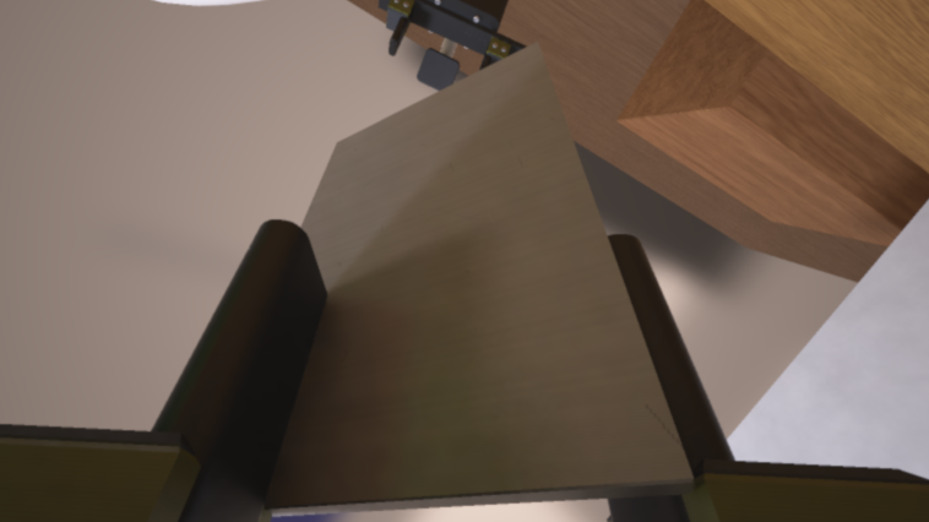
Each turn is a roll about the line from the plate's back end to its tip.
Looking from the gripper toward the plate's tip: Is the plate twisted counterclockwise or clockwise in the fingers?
counterclockwise
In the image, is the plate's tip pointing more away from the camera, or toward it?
away
